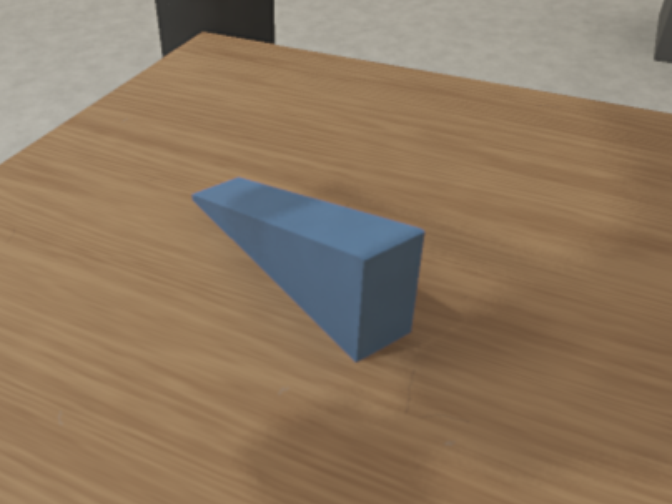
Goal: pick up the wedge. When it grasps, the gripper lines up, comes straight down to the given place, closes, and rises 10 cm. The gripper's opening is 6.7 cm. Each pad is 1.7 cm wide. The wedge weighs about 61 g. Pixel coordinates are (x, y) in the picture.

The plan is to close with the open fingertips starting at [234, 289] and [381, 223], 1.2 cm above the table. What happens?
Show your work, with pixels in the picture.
Way in: clear.
The fingers overlap it by 2.1 cm from their tips.
Width at the pads: 2.3 cm
Once gripped, the pads press on it head-on.
Weight: about 61 g
Center of mass: [313, 250], 0.1 cm horizontally from the middle of where it's gripped
The pads can hold that.
Answer: It's held firmly, and lifts cleanly.
